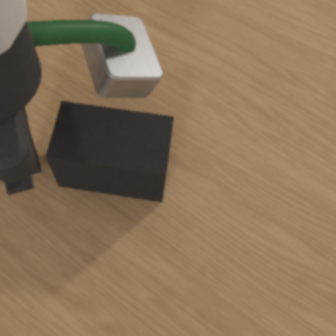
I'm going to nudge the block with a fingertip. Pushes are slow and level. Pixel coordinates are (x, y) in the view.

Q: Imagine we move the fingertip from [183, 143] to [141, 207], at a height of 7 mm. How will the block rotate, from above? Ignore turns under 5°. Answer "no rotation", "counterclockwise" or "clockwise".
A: clockwise

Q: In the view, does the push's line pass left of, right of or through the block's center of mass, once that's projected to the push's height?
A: Right of it

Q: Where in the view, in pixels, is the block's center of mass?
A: [113, 153]

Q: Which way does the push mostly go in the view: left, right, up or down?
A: down
